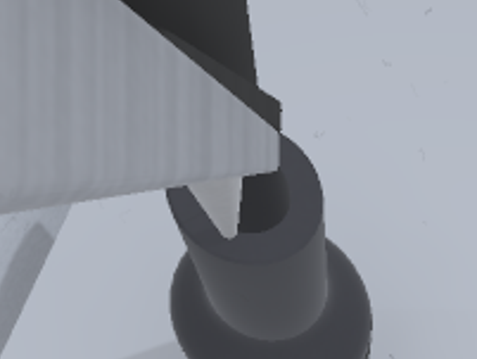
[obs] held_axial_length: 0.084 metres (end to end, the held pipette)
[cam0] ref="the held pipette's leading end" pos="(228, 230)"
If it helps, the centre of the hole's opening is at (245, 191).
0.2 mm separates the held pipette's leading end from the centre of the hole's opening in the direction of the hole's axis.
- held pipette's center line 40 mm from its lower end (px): (185, 79)
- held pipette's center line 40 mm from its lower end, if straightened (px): (176, 59)
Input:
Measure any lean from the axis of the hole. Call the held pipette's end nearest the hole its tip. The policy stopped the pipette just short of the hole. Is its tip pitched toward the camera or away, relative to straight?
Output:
Its tip is pitched away from the camera.
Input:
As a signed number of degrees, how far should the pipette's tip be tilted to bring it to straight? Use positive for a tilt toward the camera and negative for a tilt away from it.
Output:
+2.1°
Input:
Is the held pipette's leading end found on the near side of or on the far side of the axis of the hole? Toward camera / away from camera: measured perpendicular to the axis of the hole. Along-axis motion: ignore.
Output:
near side
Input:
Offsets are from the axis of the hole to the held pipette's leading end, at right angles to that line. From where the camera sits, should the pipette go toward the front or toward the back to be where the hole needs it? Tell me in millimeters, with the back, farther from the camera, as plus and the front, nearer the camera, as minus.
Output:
+4.1 mm
